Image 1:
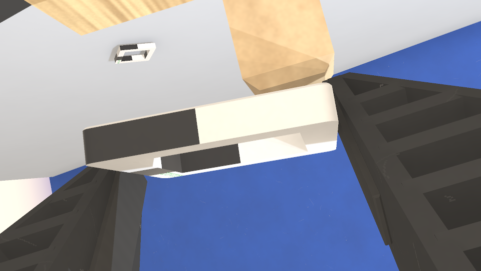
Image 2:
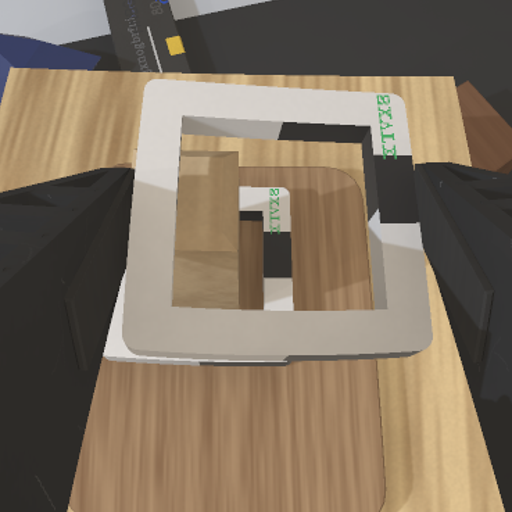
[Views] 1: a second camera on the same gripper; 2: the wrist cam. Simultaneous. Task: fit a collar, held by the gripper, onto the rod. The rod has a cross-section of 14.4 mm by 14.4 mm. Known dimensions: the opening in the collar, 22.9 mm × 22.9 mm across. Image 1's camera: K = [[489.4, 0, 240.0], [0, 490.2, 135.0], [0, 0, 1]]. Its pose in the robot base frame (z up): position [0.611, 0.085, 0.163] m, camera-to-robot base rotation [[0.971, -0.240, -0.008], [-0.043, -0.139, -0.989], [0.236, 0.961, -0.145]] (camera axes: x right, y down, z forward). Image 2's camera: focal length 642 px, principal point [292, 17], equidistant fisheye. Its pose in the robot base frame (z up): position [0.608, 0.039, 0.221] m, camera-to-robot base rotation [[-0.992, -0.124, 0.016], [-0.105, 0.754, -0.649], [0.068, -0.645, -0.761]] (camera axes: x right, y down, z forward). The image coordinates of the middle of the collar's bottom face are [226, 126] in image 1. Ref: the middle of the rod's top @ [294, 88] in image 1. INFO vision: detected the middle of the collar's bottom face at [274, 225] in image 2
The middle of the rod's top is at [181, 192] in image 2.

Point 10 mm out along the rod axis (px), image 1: [309, 146]
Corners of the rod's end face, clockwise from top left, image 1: [259, 90], [324, 72], [325, 85], [267, 101]
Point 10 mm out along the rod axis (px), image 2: [174, 155]
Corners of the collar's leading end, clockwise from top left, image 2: [146, 97], [393, 112], [419, 356], [124, 354]
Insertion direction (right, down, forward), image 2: [-0.07, 0.65, 0.76]
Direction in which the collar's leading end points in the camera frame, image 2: [-0.16, 0.61, 0.77]
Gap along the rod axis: 4.2 mm
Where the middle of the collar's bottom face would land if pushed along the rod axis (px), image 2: [272, 237]
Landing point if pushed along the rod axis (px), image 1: [220, 100]
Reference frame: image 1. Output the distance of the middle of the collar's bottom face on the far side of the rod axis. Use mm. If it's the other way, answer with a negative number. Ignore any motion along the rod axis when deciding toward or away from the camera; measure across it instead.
-5.0
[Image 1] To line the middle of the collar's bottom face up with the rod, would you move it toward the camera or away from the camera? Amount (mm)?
Away, 5.0 mm
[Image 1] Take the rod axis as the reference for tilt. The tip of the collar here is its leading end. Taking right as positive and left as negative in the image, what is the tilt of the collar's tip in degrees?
5.1°
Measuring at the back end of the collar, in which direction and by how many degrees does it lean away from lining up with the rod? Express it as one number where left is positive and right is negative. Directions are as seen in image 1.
+5.1°
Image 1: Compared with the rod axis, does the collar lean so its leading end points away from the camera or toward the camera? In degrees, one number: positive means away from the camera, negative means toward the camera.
1.5
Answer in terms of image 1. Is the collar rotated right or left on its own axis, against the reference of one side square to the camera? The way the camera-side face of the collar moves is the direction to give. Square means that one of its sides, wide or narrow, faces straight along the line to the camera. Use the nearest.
Left
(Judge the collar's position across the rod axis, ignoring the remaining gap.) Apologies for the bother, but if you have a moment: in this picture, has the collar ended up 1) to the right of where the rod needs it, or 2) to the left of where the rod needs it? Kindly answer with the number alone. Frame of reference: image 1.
2
